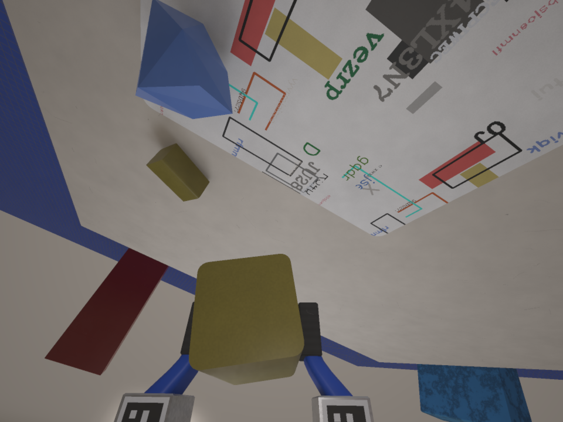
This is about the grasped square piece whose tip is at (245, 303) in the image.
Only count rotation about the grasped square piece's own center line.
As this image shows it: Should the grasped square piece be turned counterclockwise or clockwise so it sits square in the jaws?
clockwise

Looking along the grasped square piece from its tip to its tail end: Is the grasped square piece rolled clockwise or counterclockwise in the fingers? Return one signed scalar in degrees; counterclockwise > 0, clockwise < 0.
8
